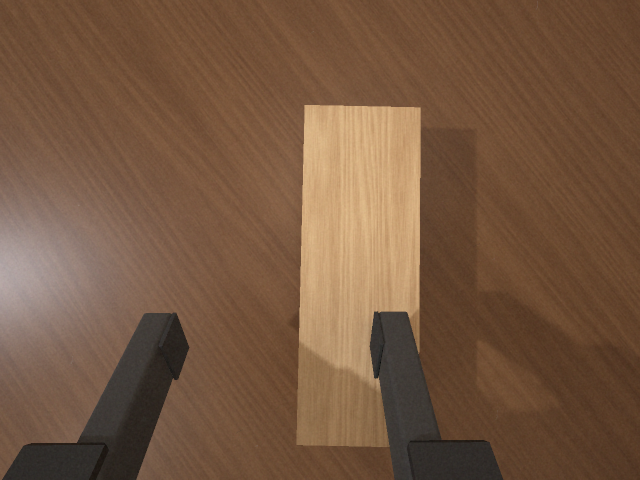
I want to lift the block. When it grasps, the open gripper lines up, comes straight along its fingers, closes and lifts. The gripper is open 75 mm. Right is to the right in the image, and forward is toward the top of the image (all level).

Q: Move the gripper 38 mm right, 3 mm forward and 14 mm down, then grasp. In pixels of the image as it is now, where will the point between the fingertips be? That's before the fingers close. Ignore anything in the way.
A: [367, 316]

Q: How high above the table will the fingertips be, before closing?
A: 38 mm

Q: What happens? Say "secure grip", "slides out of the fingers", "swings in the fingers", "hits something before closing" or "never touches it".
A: secure grip
